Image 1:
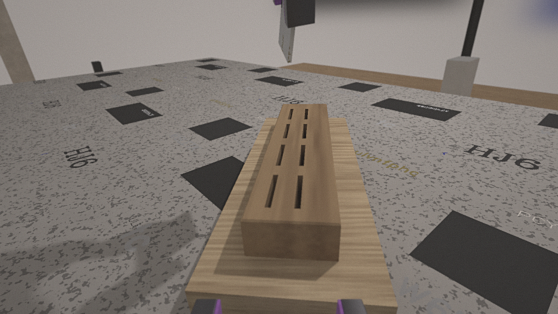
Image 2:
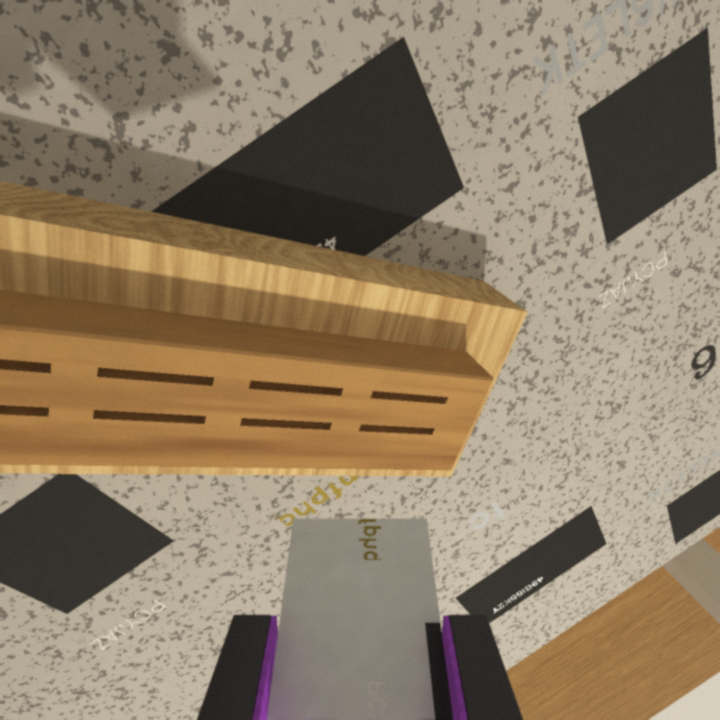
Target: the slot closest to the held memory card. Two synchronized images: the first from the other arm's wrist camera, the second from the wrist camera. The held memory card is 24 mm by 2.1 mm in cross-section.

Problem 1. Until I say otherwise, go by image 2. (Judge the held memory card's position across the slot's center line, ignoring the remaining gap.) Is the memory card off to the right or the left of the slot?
It's off to the right.

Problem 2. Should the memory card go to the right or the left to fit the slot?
It should go to the left.

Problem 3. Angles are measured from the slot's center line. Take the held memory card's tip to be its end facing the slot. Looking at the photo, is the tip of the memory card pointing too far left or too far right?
It's pointing too far right.

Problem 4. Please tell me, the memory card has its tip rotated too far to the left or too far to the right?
Too far to the right.

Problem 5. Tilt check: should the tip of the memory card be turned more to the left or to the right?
left

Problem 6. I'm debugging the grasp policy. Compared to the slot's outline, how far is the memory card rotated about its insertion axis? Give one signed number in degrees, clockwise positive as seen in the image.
-18°
